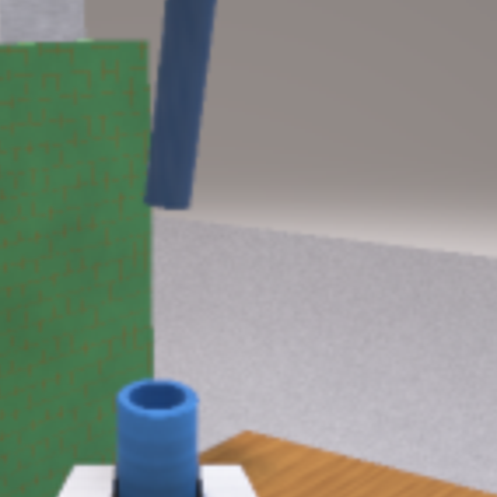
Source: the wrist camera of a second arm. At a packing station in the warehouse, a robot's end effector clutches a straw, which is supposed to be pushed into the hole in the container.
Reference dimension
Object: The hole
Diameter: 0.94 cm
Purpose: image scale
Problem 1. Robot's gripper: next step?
Swing the straw's rear end 7° to the left and 4° toward the viewer, pivoting on its leading end. Shift the straw 1.4 mm to the left and 0.9 mm toward the viewer. Then push it straight in.
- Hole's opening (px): (157, 396)
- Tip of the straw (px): (167, 204)
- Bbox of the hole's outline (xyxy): [127, 383, 187, 409]
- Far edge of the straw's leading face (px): (166, 199)
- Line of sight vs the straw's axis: 78°
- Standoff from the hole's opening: 30.1 mm
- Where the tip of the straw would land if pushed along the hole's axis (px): (166, 393)
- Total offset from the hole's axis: 1.7 mm
